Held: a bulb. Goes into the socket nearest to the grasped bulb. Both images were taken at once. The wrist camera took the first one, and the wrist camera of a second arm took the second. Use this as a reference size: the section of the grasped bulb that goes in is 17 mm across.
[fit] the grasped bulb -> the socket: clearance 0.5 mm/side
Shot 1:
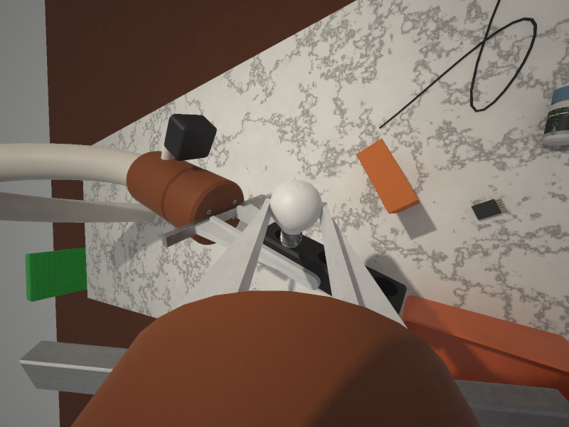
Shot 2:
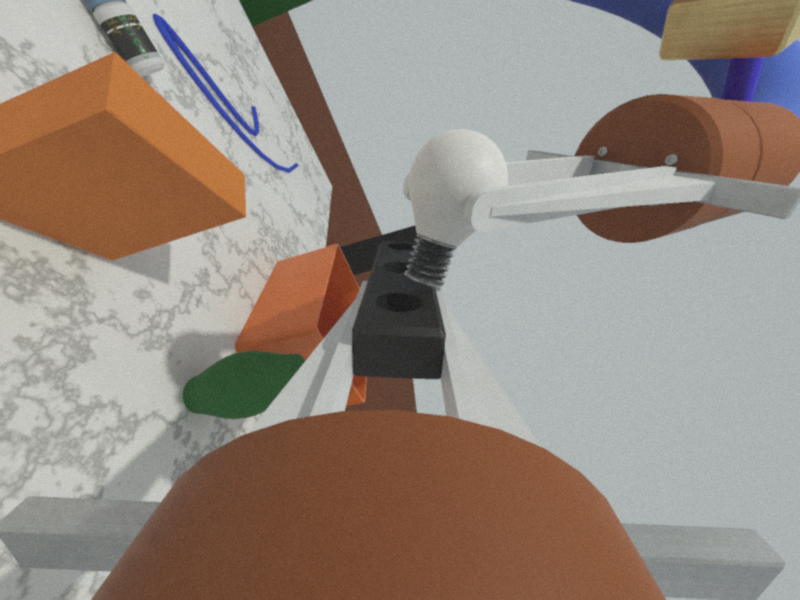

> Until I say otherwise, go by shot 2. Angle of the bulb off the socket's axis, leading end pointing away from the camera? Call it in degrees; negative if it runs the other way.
-7.8

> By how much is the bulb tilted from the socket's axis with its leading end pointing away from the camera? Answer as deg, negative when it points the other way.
-7.8

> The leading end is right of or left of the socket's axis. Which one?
Right

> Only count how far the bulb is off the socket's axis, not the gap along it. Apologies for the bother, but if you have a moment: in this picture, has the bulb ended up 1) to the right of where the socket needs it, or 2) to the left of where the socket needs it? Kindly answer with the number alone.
1

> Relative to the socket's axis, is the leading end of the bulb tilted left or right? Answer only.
Left

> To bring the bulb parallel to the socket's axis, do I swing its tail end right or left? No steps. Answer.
Left

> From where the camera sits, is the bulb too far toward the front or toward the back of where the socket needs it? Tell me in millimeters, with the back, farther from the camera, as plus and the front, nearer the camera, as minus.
+11.2 mm

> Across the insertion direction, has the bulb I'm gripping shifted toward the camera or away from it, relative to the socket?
It has shifted away from the camera.
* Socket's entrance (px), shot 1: [285, 235]
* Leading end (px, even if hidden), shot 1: [290, 240]
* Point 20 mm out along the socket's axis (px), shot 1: [288, 215]
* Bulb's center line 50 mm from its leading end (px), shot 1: [297, 192]
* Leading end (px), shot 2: [423, 280]
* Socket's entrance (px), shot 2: [398, 301]
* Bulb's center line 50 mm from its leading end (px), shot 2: [468, 150]
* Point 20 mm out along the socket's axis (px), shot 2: [401, 249]
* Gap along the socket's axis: 5.1 mm
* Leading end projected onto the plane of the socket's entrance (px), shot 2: [422, 292]
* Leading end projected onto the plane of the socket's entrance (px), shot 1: [289, 245]
